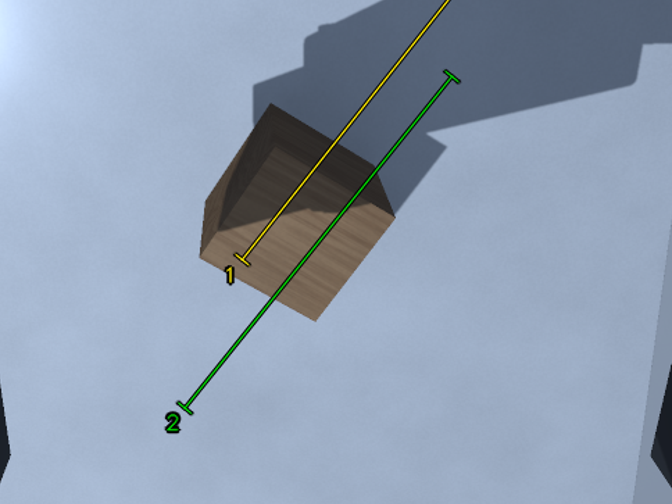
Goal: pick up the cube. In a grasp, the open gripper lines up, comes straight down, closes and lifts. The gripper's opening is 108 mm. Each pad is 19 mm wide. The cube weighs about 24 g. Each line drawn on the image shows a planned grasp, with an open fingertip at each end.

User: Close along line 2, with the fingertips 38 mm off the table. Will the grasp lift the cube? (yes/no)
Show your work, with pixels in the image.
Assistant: Open fingertips: [184, 408] and [451, 76]
Way in: clear.
Between the pads: nothing. They close 3 mm short of it.
Answer: no
